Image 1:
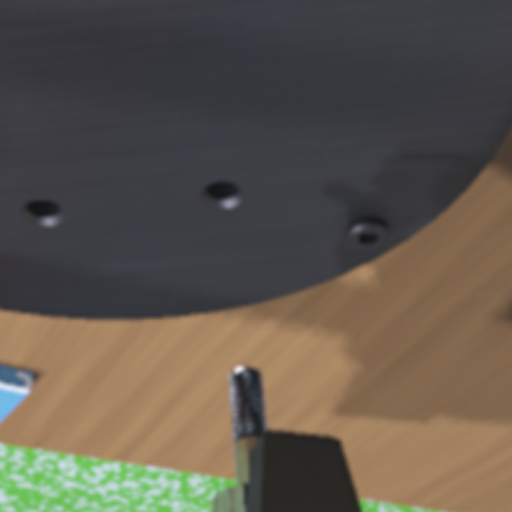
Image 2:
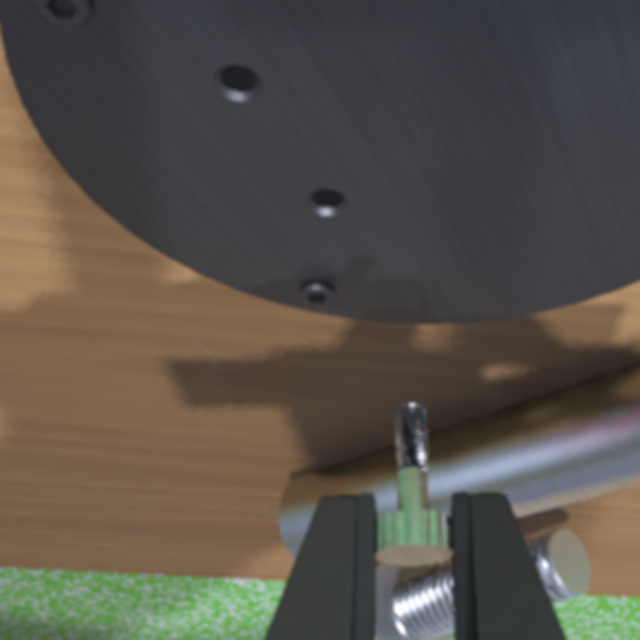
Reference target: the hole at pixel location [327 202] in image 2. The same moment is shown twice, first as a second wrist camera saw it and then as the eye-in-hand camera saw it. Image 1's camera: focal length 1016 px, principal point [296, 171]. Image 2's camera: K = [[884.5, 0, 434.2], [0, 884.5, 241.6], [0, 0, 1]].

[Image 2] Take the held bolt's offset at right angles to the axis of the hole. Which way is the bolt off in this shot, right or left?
It's off to the right.

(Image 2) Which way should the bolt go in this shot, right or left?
It should go left.

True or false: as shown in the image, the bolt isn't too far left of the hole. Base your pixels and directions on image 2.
True

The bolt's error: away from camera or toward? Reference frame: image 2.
Toward the camera.

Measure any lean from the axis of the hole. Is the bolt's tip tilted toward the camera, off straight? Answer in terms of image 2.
Yes.
